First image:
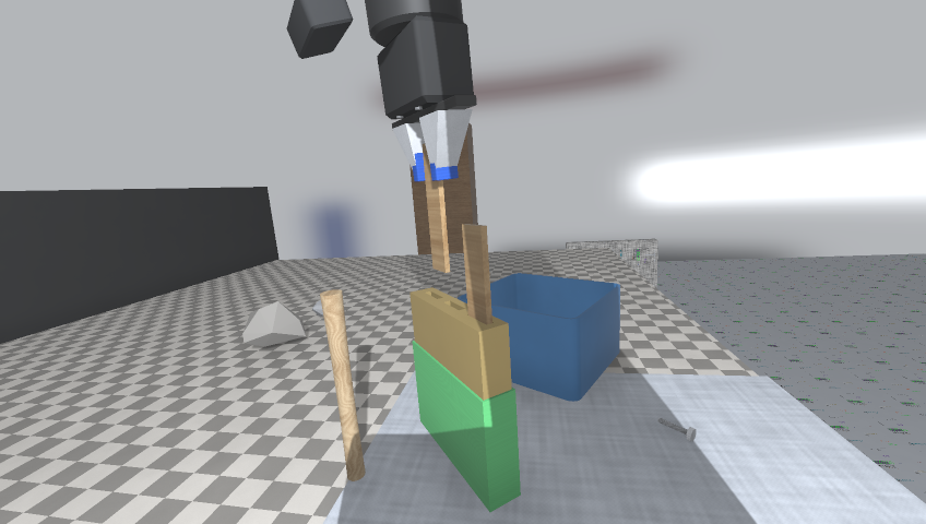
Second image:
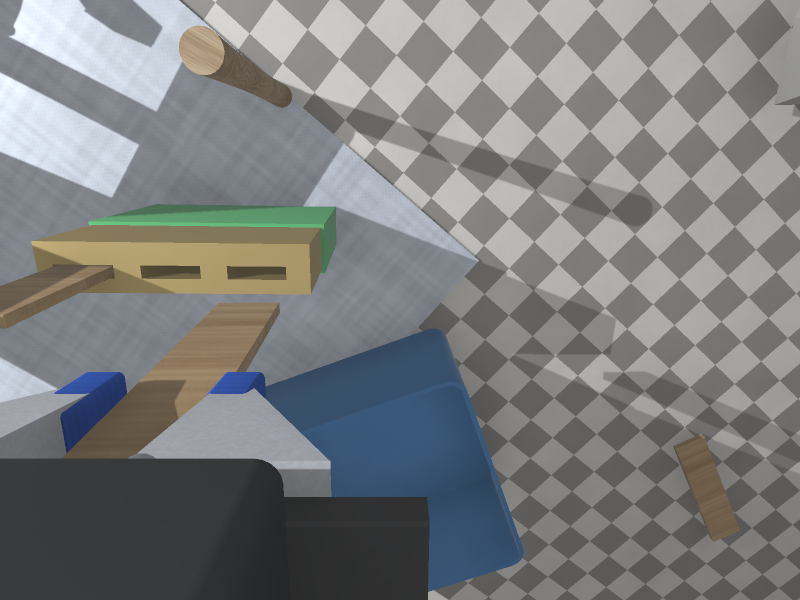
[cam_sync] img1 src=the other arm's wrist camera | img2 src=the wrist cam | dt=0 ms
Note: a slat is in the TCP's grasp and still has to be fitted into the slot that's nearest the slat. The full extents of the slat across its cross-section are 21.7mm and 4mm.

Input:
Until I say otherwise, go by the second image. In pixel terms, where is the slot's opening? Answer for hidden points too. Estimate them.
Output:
[256, 273]

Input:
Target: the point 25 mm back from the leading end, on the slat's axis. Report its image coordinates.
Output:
[230, 332]

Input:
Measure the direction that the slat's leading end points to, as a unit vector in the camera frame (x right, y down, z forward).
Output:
[-0.03, -0.30, 0.95]

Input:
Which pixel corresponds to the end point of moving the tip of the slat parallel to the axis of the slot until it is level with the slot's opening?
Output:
[260, 293]

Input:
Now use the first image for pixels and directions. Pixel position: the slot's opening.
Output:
[433, 294]

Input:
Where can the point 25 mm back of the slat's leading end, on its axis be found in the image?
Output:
[438, 238]

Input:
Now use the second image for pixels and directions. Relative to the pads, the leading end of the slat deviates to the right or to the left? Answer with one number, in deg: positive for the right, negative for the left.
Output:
-1.8

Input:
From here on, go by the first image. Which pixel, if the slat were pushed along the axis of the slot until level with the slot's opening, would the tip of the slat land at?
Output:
[443, 292]

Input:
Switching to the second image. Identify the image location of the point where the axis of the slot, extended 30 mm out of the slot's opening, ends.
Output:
[236, 294]

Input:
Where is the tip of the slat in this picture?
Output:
[249, 307]

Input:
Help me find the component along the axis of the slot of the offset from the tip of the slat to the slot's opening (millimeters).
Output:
17.9

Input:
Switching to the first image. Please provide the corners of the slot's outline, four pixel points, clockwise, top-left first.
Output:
[424, 292], [430, 291], [443, 297], [437, 299]

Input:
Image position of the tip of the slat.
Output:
[441, 270]

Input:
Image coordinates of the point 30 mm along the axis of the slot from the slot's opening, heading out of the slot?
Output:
[430, 256]

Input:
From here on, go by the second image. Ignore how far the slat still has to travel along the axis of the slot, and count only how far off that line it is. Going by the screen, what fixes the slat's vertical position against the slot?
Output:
Bring it higher

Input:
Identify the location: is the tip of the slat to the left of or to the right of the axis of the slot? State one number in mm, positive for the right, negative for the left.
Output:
+0.9

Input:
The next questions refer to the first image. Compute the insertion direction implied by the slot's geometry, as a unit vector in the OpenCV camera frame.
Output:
[0.07, 0.98, 0.18]

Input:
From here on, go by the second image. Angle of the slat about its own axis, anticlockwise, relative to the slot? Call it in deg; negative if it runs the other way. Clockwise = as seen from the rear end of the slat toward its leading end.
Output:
+0.9
